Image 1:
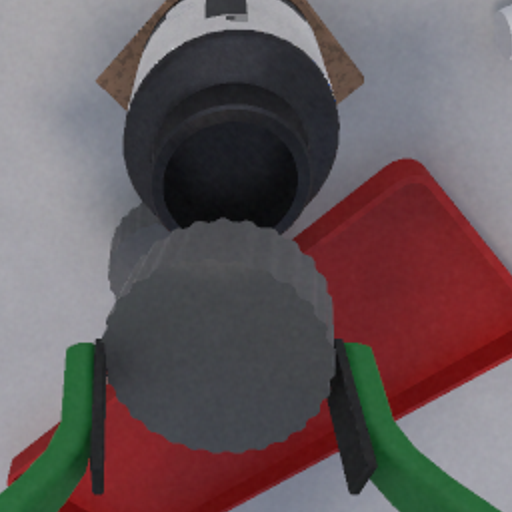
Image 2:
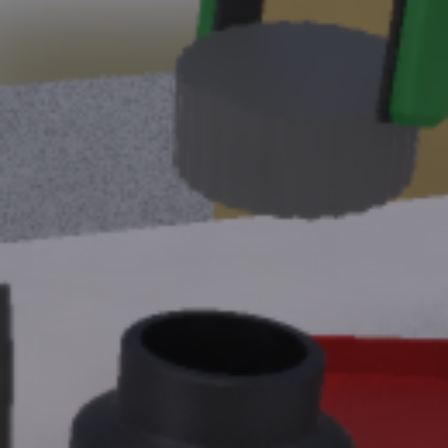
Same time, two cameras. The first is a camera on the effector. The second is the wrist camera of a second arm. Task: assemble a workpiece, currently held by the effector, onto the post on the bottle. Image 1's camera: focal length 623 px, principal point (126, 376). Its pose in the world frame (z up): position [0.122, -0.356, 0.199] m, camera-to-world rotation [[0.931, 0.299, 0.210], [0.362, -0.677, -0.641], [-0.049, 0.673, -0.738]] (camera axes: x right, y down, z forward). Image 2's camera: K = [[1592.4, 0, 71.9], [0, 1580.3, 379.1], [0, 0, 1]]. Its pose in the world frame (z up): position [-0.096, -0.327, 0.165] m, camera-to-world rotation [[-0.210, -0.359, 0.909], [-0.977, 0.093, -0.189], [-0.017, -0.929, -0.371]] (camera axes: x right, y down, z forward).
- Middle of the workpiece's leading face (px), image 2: (292, 162)
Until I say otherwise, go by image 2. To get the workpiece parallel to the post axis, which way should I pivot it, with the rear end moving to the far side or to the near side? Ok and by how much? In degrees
13 degrees to the far side
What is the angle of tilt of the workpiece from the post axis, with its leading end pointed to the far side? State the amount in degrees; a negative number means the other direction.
13
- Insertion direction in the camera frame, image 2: [-0.06, 0.92, 0.38]
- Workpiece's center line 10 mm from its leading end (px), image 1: (218, 343)
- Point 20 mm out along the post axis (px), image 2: (235, 237)
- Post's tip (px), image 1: (229, 187)
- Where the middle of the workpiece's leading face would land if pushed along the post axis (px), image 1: (223, 230)
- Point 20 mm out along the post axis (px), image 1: (230, 236)
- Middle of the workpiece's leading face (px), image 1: (224, 317)
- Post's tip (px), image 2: (223, 343)
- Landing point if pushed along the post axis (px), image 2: (271, 334)
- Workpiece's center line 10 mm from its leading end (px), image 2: (296, 109)
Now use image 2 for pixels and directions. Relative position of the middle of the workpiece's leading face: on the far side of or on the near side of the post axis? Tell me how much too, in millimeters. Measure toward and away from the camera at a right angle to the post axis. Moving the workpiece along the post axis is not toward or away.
7.4 mm to the far side
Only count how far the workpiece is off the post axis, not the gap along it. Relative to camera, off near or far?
Far
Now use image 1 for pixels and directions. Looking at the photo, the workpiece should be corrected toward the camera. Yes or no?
Yes
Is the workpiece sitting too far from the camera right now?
Yes
